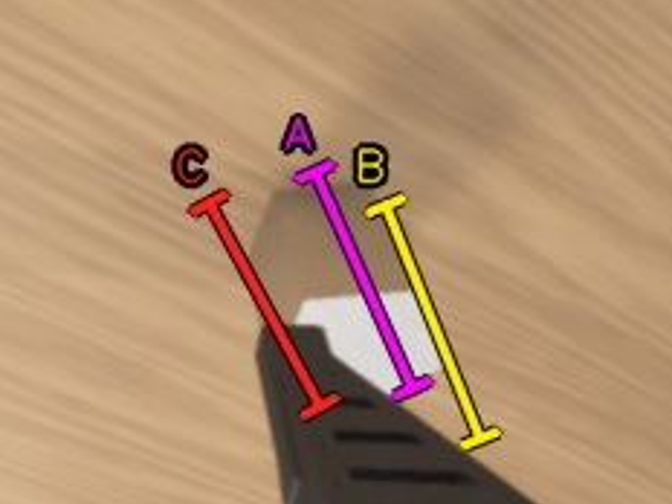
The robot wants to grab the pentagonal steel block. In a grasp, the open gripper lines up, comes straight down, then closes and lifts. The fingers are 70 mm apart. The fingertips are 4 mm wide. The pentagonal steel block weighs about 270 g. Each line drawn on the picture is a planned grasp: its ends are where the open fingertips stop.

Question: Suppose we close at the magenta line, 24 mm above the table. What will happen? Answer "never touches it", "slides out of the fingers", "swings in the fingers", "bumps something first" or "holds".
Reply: holds
